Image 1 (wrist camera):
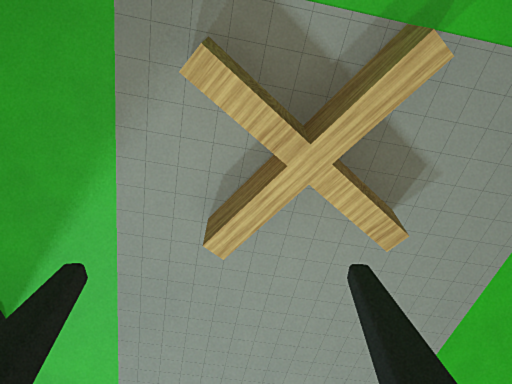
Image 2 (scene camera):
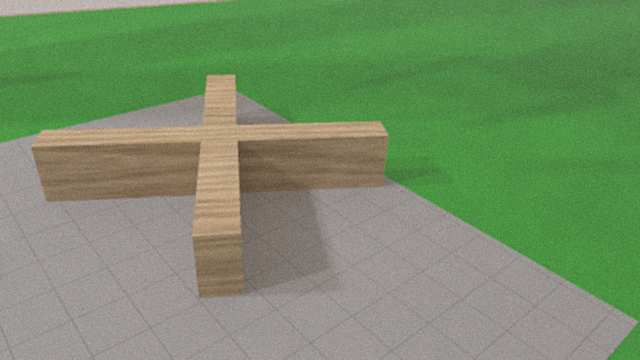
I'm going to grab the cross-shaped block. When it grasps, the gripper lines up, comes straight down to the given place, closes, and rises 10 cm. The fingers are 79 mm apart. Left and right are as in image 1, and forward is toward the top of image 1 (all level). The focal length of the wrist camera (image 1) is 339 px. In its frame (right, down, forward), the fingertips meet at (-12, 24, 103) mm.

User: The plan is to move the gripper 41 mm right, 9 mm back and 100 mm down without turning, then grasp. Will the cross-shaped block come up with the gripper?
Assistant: Yes
